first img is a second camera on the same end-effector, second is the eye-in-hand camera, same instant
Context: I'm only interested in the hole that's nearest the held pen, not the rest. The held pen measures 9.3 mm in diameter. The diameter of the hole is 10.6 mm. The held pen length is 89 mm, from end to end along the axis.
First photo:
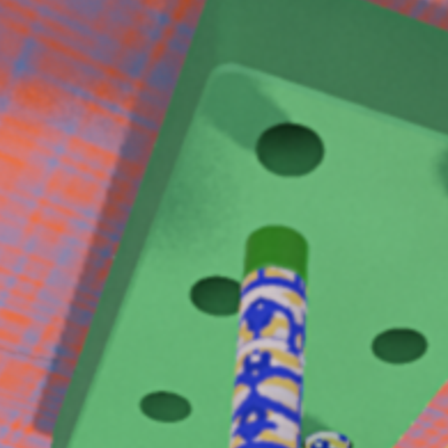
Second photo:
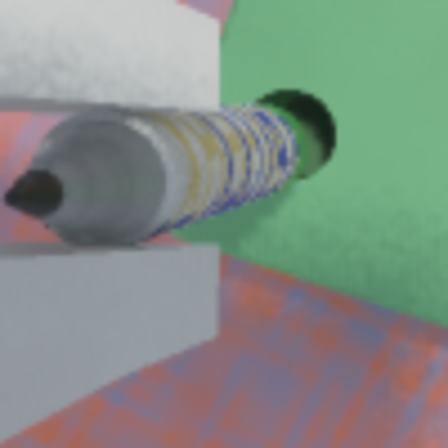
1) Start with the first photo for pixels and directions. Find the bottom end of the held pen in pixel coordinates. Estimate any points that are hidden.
(277, 242)

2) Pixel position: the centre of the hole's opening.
(290, 150)

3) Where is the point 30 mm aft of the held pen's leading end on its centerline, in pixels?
(267, 413)

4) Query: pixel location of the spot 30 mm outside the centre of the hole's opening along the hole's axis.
(285, 303)

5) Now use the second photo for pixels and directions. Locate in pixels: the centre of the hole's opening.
(289, 135)

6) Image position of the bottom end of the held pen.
(263, 149)

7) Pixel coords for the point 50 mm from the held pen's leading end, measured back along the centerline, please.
(162, 169)

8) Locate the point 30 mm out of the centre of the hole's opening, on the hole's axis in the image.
(240, 136)

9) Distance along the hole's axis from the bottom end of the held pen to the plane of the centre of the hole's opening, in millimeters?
18.4 mm

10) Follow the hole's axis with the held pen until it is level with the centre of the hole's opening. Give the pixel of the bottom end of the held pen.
(291, 147)

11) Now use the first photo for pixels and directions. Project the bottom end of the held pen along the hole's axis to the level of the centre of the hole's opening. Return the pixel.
(280, 151)

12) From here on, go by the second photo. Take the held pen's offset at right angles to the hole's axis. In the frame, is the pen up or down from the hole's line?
It's down from the line in the frame.

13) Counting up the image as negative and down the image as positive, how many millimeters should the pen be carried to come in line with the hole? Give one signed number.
-1.4 mm

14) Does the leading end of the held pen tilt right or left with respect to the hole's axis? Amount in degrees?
left, 1°

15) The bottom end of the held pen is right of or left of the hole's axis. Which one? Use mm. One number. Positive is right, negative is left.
0.2

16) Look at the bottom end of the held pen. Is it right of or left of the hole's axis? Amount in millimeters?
right, 0.2 mm

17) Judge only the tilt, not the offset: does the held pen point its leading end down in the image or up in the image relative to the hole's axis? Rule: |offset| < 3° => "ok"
ok

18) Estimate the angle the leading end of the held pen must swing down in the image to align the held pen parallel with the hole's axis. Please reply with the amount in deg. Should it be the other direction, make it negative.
1

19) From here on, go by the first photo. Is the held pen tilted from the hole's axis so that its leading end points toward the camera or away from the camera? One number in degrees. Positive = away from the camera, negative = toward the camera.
-1
